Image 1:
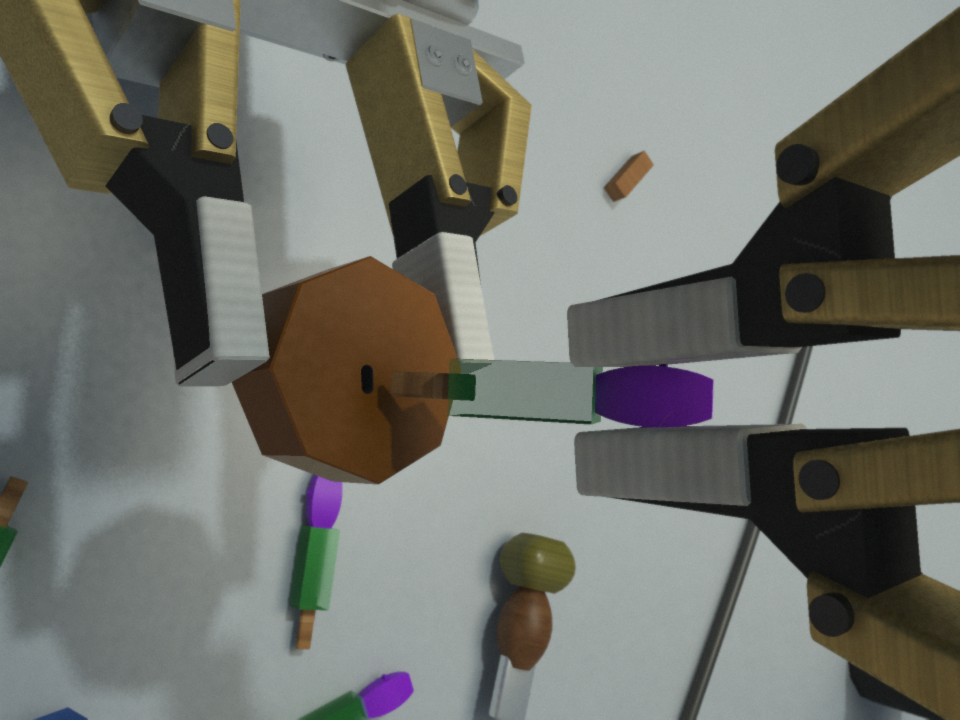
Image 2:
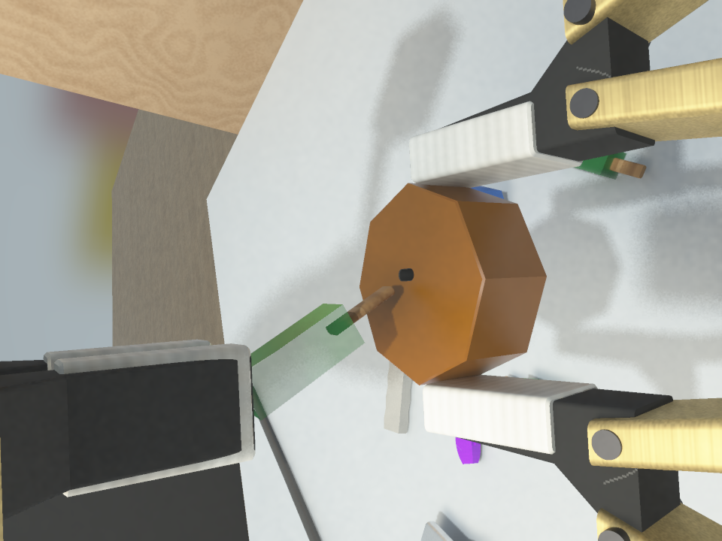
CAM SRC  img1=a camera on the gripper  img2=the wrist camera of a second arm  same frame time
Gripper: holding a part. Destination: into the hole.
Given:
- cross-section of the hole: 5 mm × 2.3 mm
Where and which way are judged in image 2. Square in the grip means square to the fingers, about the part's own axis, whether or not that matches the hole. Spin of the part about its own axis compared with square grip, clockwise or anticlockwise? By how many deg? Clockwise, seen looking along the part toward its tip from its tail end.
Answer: Anticlockwise, 2°
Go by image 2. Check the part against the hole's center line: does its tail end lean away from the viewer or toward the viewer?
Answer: Away
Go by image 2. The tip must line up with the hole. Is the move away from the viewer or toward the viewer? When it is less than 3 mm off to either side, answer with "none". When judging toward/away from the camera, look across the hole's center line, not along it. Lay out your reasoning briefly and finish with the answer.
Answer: Image 2: tip at (388, 289), hole at (406, 274)
Image 1: tip at (393, 383), hole at (367, 379)
Let g be the gap along the axis, d the offset away from image 2's camera, and s the offset downward in image 2
s ≈ 2.9 mm
In image 2 it looks 3.6 mm out along the axis: 0.8 g + 0.59 d - 0.01 s = 3.6
In image 1 it looks 1.3 mm across the axis (down is positive): 0.99 d + 0.1 s = 1.3
Solving: g = 3.8 mm, d = 1.0 mm
=> none
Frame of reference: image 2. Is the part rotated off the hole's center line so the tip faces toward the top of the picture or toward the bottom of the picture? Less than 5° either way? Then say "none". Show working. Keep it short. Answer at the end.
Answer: Tip at (388, 289)
30 mm back along its center line: (269, 376)
If it were straight, that would be at (250, 296)
The difference has a component of 81.9 px toward the bottom of the picture
At about 5.5 px/mm, that's 81.9 / 5.5 = 14.9 mm
Its tail end leans asin(14.9 / 30) = 30° that way, so its tip points toward the top of the picture
=> Up
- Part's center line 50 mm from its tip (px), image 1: (685, 397)
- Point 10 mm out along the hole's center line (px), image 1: (400, 375)
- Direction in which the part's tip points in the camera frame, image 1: [-0.94, -0.03, 0.33]
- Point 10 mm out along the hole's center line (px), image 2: (365, 276)
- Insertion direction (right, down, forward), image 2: [0.86, -0.02, 0.52]
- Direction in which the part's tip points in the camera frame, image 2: [0.76, -0.52, 0.38]
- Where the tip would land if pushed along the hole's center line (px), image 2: (403, 289)
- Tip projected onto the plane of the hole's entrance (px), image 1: (381, 385)
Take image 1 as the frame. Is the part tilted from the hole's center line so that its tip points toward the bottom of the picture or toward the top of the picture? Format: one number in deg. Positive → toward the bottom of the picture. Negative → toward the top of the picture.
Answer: -8
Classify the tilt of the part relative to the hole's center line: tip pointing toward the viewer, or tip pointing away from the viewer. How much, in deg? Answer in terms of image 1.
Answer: Toward, 29°
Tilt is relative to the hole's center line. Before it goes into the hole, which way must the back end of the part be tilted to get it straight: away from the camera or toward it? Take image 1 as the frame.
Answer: The back end must be tilted 29° toward the camera.
